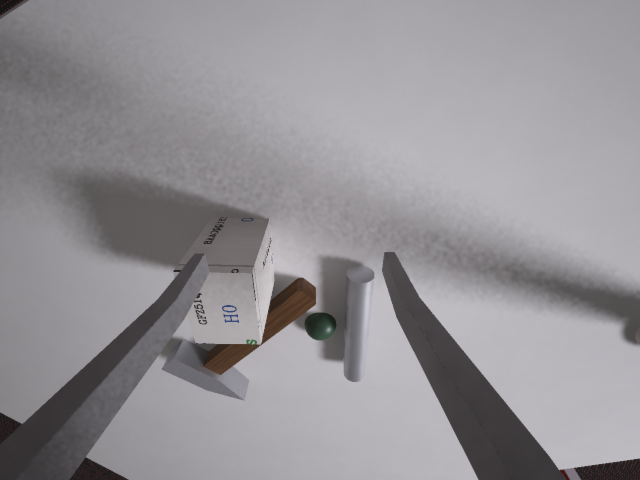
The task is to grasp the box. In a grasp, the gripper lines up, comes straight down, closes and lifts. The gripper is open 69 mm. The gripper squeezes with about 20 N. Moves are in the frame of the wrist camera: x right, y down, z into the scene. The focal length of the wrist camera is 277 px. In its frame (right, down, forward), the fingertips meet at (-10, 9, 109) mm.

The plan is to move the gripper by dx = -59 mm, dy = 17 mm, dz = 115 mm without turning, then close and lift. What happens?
It's held firmly, and lifts cleanly.

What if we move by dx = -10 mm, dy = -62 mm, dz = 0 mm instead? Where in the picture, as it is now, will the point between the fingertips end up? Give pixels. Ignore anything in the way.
(268, 105)

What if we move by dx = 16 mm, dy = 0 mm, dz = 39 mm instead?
(330, 256)

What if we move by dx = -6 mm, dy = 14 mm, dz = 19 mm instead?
(285, 289)

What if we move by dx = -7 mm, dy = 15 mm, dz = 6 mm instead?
(280, 297)

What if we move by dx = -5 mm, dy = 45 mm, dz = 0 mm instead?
(282, 377)

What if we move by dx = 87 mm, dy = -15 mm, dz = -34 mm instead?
(608, 219)

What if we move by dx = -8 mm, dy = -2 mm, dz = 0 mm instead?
(273, 256)

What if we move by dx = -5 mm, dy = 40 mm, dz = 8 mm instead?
(284, 354)
